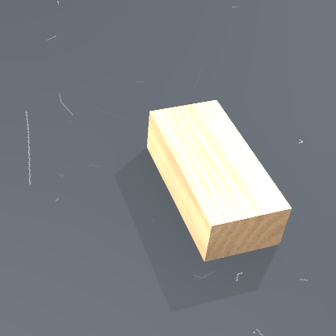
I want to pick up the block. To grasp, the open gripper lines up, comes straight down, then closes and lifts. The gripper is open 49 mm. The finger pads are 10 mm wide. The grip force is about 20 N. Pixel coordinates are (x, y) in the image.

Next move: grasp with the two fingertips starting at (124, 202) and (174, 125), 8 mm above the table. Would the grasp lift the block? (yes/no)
no
